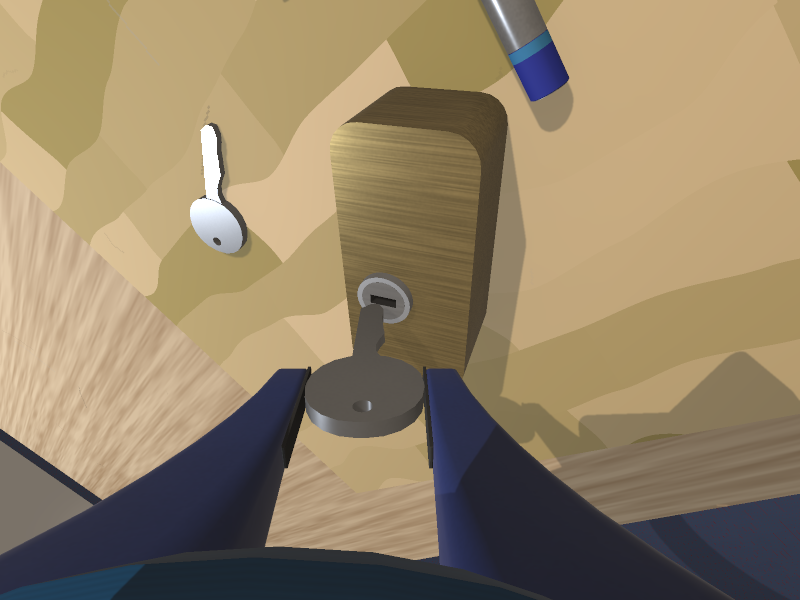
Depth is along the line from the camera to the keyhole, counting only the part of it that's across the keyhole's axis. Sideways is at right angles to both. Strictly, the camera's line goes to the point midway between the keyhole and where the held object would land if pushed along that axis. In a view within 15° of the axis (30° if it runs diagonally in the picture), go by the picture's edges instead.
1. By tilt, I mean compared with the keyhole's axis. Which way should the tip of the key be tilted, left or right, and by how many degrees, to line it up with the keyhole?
Right, 11 degrees

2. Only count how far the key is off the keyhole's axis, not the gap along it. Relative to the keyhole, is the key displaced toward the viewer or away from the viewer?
Away from the viewer

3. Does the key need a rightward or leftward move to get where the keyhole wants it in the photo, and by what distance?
Rightward, 0.9 mm

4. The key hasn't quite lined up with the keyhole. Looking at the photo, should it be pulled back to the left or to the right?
It should be pulled back to the right.

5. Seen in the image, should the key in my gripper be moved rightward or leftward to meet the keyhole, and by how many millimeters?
Rightward, 0.9 mm

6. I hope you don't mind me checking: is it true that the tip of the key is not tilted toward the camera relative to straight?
Yes

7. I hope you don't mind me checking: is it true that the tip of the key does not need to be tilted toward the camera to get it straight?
No

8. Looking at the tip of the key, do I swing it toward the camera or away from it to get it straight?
Toward
